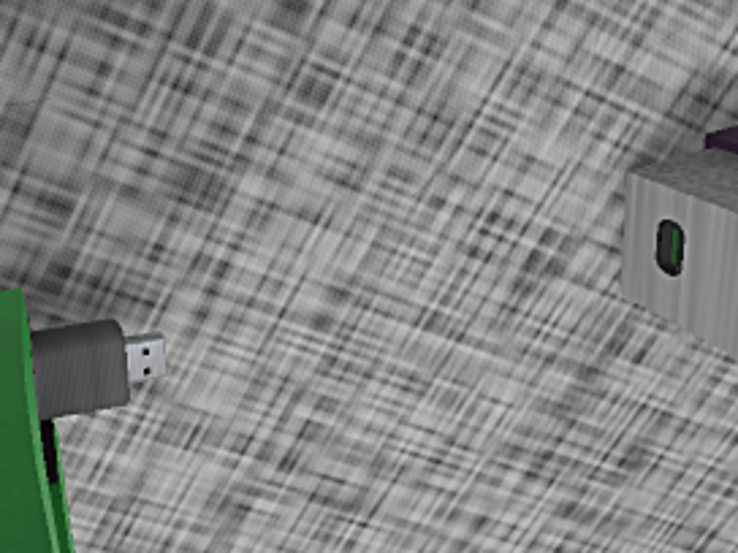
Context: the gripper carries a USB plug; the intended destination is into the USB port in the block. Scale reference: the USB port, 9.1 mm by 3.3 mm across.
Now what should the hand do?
Tilt the USB plug's back end 5° toward the bottom of the picture and 3° away from the viewer, pivoting on its tip. Roll it 2° clockwise, as seen from its back end. Shift the USB plug 0.5 cm toward the bottom of the picture and 0.6 cm away from the viewer. Then guide it straight in.
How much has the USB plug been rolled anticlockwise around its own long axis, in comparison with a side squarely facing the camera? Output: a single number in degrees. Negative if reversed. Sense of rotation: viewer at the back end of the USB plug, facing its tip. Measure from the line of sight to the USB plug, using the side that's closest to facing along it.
-33
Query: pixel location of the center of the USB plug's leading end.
(163, 354)
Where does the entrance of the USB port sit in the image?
(669, 247)
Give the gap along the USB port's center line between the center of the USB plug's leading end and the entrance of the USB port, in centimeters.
9.0 cm
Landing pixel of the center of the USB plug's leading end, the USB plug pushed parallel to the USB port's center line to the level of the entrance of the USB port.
(680, 210)
